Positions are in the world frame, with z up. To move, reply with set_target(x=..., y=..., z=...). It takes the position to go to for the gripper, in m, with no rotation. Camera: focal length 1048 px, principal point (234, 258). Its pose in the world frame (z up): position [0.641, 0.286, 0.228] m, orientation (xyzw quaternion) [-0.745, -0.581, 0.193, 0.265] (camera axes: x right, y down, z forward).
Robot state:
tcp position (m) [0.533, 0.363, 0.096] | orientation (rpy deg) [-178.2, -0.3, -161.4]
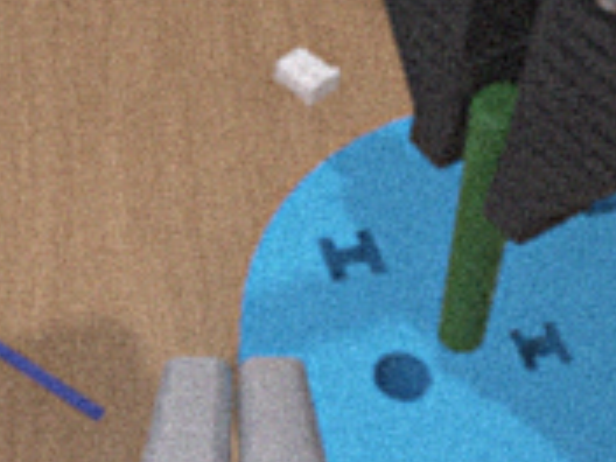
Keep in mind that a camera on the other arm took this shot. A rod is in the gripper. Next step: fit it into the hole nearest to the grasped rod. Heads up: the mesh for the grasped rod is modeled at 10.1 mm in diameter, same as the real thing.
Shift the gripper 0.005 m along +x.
set_target(x=0.538, y=0.363, z=0.096)
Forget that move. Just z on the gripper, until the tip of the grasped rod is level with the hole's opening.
set_target(x=0.533, y=0.363, z=0.084)
